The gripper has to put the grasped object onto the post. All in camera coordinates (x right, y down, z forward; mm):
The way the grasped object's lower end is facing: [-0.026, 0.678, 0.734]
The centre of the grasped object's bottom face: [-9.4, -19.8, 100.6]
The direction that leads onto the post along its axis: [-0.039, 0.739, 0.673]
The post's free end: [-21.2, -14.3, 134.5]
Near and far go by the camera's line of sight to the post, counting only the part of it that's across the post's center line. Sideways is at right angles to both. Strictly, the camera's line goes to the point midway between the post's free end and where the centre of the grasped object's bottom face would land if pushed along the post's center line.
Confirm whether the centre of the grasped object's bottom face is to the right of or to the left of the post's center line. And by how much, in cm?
0.79 cm right
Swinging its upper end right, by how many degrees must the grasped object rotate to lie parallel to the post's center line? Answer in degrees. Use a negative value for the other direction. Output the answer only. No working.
1
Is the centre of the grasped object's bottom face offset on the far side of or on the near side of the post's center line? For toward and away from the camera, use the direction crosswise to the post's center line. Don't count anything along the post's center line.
Near side
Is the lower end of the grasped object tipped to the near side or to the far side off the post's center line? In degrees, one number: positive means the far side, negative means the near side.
5
